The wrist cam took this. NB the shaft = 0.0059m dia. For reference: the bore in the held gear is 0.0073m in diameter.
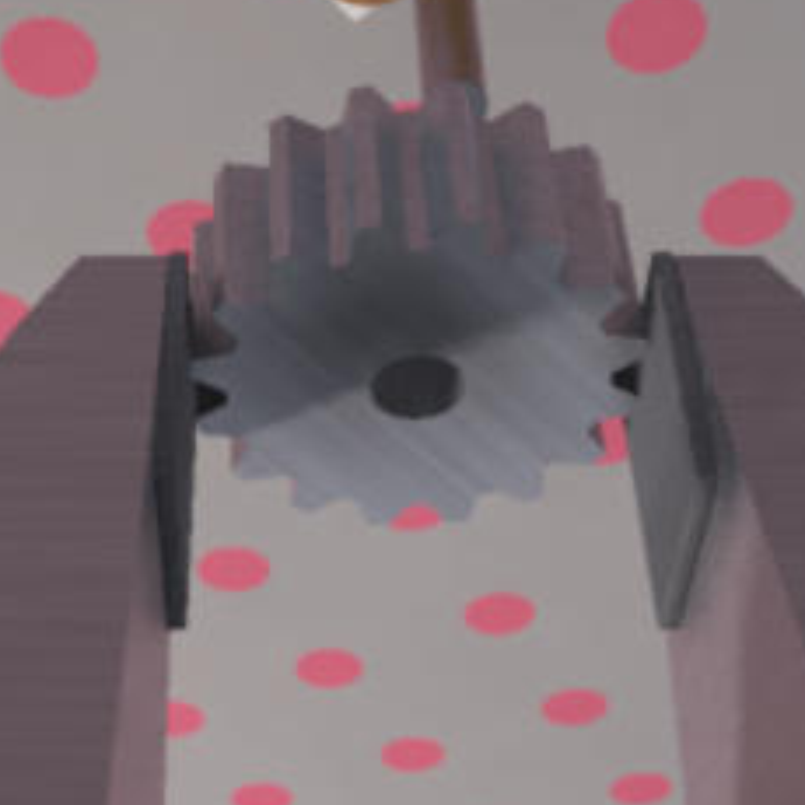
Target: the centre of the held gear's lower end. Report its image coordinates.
(406, 250)
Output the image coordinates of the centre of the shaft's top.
(455, 107)
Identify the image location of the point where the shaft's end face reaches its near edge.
(453, 81)
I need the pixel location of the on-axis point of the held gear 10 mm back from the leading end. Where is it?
(414, 340)
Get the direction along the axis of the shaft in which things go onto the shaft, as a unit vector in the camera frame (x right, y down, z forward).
[0.00, -0.74, 0.67]
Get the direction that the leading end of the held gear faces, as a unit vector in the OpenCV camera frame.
[-0.02, -0.76, 0.64]
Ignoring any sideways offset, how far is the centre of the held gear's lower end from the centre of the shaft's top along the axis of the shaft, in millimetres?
18 mm
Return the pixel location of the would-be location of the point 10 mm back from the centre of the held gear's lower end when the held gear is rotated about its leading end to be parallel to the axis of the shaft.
(412, 337)
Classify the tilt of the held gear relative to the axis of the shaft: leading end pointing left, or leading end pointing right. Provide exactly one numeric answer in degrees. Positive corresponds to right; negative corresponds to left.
-0.8
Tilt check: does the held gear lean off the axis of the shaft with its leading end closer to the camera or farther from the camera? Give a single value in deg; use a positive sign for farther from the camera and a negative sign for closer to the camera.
-2.0
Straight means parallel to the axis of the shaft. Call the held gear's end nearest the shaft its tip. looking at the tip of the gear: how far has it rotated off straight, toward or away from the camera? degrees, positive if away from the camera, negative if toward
-2.0°
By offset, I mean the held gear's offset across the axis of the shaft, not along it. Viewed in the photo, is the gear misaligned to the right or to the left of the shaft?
Left
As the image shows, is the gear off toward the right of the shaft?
No
